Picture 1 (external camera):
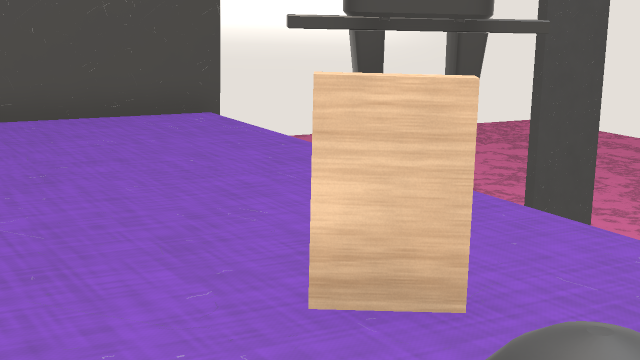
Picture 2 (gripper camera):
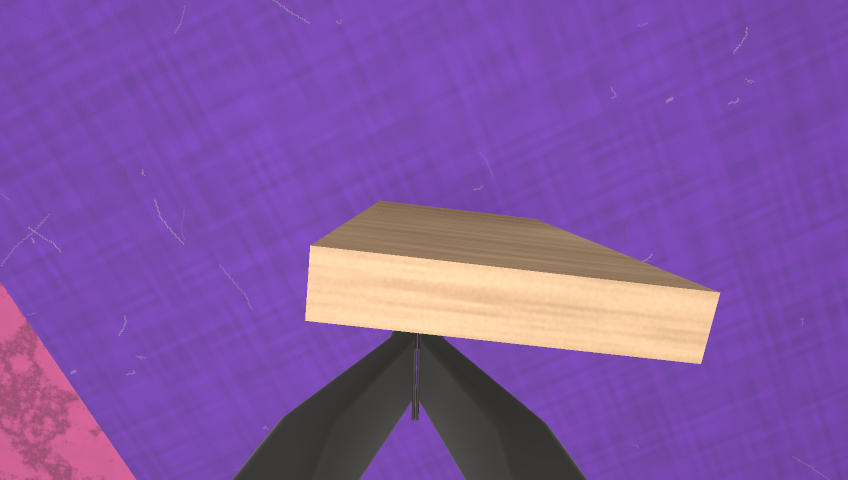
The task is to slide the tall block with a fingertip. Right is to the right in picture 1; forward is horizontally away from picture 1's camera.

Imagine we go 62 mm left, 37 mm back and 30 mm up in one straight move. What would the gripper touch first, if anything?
The tall block
